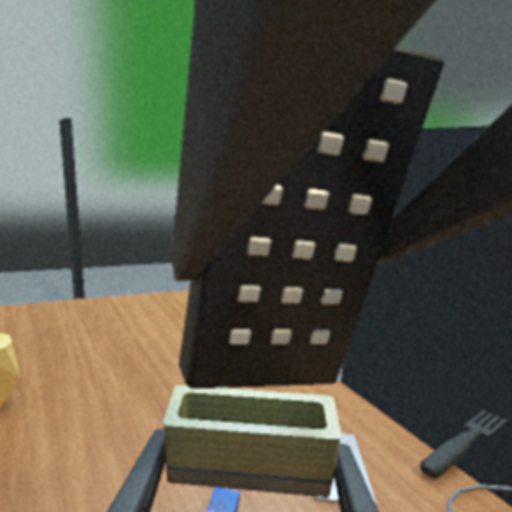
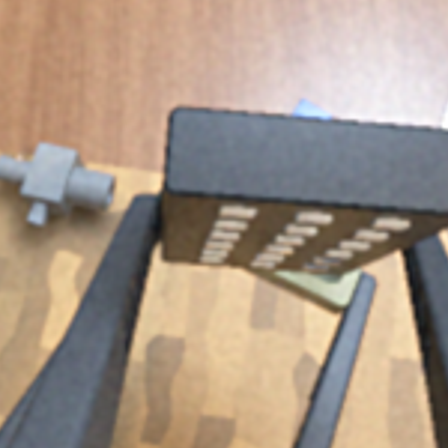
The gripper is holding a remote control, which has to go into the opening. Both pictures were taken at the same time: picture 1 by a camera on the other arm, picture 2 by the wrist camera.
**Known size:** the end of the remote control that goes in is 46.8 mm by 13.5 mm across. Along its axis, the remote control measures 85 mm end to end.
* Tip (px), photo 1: (258, 375)
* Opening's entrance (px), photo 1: (251, 409)
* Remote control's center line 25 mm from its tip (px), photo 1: (277, 298)
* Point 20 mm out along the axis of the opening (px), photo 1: (254, 358)
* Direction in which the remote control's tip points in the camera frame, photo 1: [-0.16, 0.88, 0.45]
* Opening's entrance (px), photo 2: (266, 222)
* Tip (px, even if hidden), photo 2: (255, 241)
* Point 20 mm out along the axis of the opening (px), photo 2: (265, 204)
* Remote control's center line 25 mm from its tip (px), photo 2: (268, 225)
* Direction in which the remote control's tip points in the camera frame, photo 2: [-0.06, 0.39, 0.92]
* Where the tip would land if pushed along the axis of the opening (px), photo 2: (256, 256)
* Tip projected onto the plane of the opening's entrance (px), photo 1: (255, 428)
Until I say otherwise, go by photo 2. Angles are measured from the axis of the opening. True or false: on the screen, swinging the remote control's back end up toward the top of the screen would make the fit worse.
False
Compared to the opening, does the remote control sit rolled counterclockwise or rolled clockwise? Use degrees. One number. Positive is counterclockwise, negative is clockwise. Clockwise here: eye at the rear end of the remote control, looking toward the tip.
22
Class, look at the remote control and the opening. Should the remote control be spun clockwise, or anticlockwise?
clockwise
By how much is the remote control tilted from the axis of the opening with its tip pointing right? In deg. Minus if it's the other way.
-8
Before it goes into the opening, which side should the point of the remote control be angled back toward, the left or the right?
It should be angled back toward the right.
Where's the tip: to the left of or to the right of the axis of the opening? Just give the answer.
Left
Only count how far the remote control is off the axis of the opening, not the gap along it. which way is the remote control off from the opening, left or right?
left
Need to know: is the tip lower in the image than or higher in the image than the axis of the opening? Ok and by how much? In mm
Lower, 9.1 mm
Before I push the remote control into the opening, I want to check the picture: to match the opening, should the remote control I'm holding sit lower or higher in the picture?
higher
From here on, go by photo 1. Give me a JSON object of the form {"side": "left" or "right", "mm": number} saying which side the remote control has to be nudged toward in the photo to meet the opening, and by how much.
{"side": "left", "mm": 1.4}
